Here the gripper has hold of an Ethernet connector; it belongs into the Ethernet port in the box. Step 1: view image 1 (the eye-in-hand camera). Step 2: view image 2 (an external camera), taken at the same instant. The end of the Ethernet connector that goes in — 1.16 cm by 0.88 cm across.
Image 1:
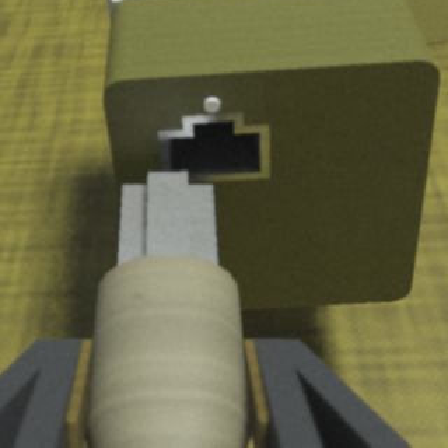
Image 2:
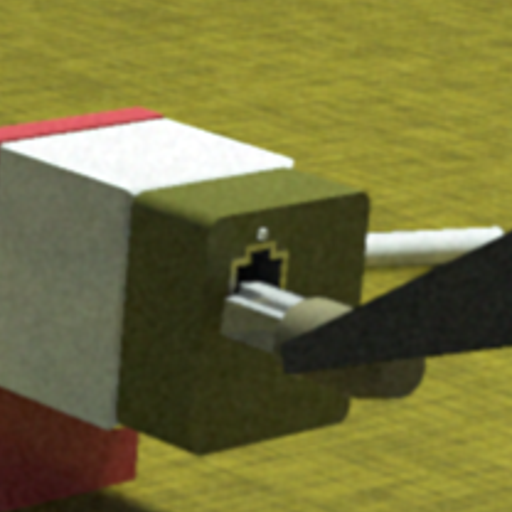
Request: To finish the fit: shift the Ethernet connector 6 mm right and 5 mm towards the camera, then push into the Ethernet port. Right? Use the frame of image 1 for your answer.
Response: Not yet. Roll the Ethernet connector 5 deg counterclockwise, as seen from its tail end. Then make that move, and guide it straight in.
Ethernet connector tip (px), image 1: (167, 201)
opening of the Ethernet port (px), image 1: (215, 155)
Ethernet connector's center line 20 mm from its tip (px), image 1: (167, 328)
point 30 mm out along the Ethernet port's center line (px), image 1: (229, 348)
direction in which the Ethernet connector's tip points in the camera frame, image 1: [0.00, -0.58, 0.82]
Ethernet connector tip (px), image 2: (244, 313)
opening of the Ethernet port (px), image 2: (258, 279)
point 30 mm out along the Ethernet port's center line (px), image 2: (378, 322)
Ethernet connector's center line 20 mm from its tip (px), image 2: (324, 342)
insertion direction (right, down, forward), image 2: [-0.67, -0.32, 0.67]
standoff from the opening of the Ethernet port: 4 mm
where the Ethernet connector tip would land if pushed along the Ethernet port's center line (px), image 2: (229, 307)
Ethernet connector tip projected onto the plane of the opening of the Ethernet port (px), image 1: (167, 182)
